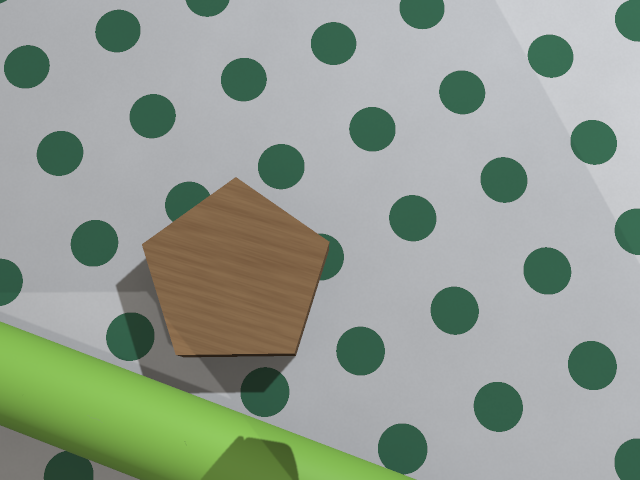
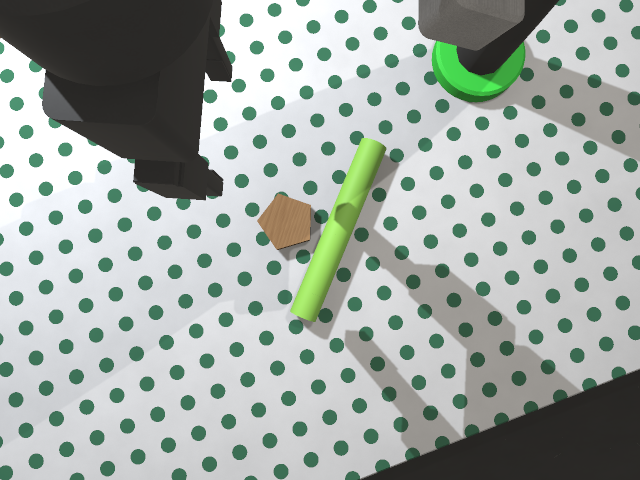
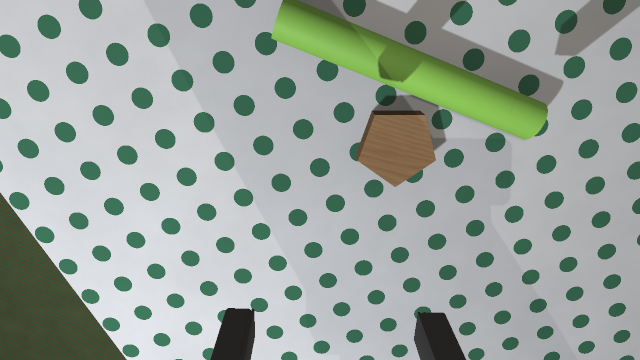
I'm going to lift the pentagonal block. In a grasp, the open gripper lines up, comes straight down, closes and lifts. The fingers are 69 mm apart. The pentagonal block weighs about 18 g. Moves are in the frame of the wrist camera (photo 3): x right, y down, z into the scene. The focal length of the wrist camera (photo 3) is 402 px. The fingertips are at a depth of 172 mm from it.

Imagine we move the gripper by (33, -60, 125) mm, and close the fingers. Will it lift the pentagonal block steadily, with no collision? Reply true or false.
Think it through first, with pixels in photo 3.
Open fingertips: (326, 180) and (419, 183)
Their height above the table: 6 mm
Way in: clear.
The fingers overlap it by 9 mm from their tips.
They only catch its edge, so the first finger pushes it aside.
Answer: false
